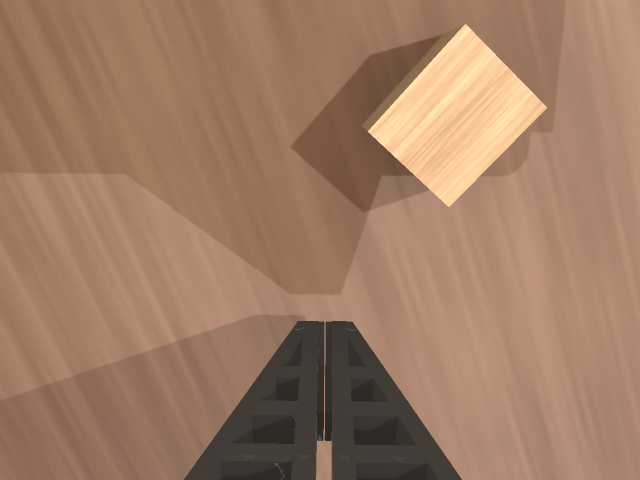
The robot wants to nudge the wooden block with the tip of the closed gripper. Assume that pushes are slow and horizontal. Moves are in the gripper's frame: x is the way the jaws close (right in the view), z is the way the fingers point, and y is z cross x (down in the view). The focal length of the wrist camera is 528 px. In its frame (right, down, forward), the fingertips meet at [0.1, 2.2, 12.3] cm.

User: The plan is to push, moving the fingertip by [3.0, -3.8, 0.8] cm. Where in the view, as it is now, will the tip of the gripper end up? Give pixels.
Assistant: [466, 169]

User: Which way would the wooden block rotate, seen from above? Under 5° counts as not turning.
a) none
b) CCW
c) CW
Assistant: b

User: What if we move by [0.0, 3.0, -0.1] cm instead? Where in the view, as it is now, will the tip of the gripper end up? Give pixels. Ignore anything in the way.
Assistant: [324, 430]
